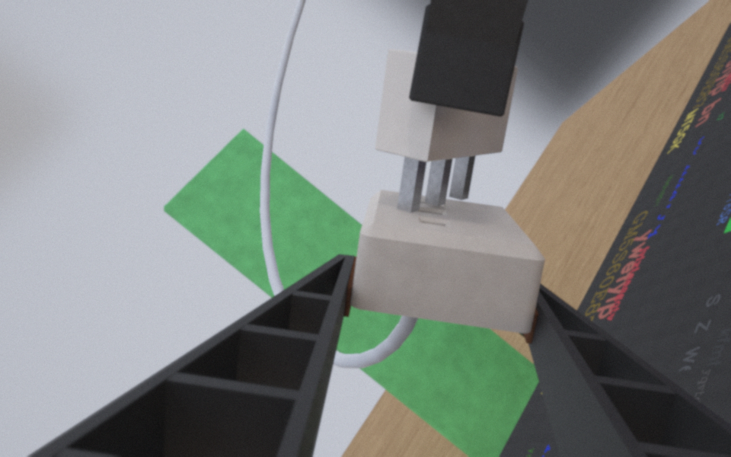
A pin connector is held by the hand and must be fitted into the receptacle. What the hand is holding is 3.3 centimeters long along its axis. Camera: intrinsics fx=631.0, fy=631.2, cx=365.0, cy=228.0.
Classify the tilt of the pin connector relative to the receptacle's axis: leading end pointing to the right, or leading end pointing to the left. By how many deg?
0 degrees
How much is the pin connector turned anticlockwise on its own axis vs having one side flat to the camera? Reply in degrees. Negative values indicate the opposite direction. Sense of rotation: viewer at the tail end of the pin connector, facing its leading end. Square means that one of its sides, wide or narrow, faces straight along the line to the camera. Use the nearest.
-28
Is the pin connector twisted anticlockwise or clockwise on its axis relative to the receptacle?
Clockwise
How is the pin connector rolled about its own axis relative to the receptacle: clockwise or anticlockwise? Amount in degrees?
32 degrees clockwise
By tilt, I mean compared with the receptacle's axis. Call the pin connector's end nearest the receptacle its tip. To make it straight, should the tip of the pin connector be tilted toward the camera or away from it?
The tip should be tilted 3° toward the camera.
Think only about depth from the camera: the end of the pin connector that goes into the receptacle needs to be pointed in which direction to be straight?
Toward the camera
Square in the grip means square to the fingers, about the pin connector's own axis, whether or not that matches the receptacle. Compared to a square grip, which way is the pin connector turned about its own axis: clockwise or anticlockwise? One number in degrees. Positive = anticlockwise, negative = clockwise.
-31
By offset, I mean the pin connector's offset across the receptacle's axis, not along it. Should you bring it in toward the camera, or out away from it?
In toward the camera
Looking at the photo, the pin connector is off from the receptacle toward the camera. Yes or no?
No
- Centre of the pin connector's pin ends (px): [434, 203]
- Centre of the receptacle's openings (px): [432, 210]
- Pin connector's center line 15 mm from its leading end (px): [445, 140]
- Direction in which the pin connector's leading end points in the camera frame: [-0.13, 0.95, 0.27]
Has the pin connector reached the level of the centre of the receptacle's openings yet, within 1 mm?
Yes
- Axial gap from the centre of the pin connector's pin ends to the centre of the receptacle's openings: 0.8 mm
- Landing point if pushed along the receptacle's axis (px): [434, 206]
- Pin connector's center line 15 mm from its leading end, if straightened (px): [445, 139]
